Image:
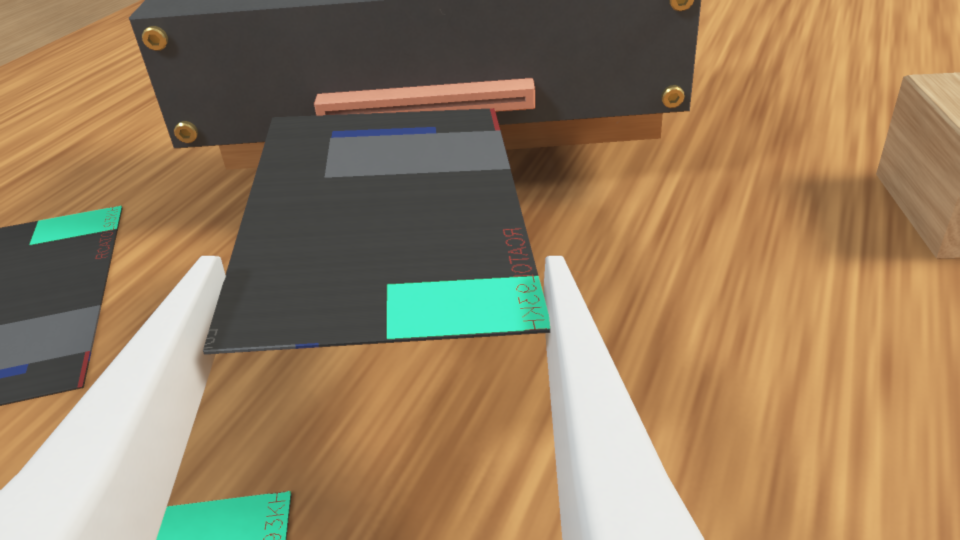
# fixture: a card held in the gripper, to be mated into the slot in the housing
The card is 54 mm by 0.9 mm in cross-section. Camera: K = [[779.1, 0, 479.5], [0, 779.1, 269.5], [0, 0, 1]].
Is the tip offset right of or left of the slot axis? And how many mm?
left, 10.0 mm
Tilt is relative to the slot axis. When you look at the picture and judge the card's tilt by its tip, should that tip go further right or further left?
The tip should go further right.
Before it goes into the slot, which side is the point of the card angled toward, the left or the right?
It's angled toward the left.
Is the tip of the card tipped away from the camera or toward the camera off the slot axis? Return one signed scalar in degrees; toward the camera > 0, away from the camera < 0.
-2.8
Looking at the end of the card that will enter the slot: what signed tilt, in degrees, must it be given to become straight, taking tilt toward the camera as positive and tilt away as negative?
2.8°
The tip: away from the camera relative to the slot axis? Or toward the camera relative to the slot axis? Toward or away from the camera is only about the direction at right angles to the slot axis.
toward
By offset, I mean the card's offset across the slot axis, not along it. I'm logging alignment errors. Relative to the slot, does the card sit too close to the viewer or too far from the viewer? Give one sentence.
It sits too close to the viewer.
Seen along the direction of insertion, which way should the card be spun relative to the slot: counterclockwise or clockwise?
It should be spun counterclockwise.
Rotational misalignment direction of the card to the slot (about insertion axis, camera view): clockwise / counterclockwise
clockwise
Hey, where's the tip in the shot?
(384, 114)
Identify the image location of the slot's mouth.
(425, 106)
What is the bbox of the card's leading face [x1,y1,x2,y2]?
[278, 108, 488, 120]
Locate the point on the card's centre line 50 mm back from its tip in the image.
(382, 220)
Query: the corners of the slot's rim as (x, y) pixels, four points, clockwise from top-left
(327, 111), (522, 96), (522, 101), (328, 115)
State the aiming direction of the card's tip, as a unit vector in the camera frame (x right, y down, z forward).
[-0.09, -0.57, 0.81]
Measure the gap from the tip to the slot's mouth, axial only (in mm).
19.2 mm
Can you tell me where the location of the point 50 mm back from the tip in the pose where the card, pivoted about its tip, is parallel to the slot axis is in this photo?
(365, 229)
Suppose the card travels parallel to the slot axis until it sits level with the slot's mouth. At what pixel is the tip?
(389, 81)
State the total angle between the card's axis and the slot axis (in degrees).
4.5 deg
